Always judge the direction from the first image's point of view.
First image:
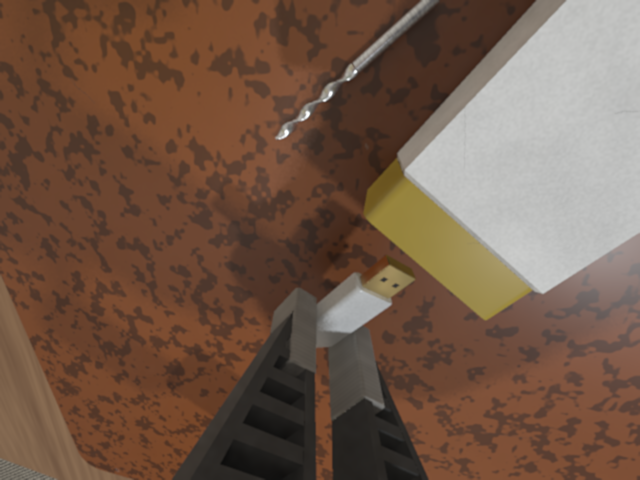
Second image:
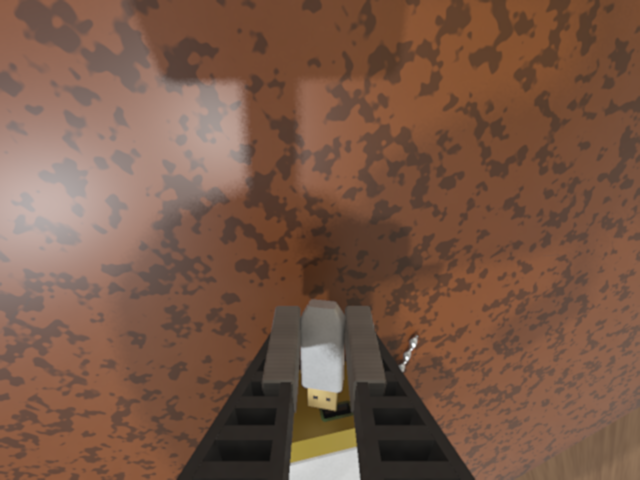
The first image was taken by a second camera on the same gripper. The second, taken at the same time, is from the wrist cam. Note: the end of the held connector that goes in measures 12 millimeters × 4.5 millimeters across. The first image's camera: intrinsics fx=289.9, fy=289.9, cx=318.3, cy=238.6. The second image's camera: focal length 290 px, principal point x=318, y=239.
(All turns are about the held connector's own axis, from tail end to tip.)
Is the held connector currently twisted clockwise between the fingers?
No
